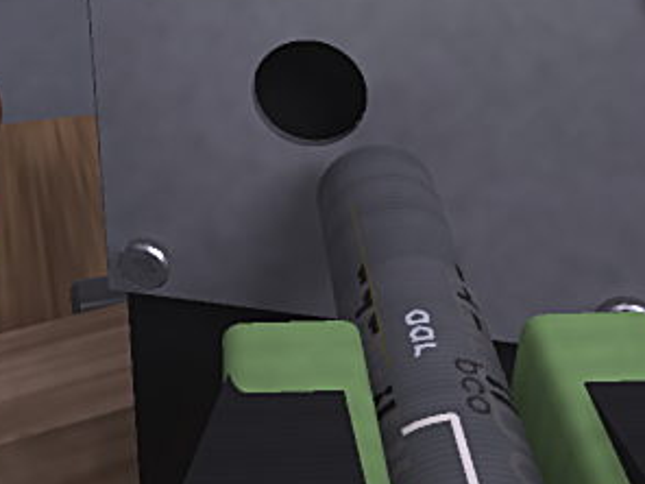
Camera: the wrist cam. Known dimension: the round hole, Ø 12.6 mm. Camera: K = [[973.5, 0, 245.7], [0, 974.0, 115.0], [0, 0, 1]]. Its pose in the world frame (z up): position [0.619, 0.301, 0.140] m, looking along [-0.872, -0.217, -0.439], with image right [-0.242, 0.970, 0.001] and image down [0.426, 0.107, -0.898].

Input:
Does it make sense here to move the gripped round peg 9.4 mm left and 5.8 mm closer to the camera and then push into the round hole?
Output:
No. Tilt the gripped round peg's back end 14.8° left, pivoting on its tip. Then make that move, and push it straight in.

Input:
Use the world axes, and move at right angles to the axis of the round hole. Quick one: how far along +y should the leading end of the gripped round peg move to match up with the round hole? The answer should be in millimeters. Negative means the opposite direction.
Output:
-8.1

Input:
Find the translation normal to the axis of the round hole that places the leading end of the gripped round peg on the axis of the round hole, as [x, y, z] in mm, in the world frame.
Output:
[0.3, -8.1, 7.5]

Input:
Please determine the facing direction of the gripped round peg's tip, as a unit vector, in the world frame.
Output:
[-0.96, -0.28, 0.06]

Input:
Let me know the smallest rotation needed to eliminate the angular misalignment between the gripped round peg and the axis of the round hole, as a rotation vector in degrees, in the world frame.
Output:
[0, -4, -14]
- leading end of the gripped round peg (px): (374, 193)
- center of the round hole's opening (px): (308, 94)
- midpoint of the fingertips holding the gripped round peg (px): (430, 400)
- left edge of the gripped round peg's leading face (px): (318, 185)
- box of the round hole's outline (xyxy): [252, 39, 367, 146]
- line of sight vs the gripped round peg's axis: 35.5°
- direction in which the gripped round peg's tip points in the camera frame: [-0.04, -0.49, 0.87]

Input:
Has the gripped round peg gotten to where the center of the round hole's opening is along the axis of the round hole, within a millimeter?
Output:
no
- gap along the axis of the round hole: 6.6 mm
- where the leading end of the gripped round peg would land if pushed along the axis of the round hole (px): (380, 163)
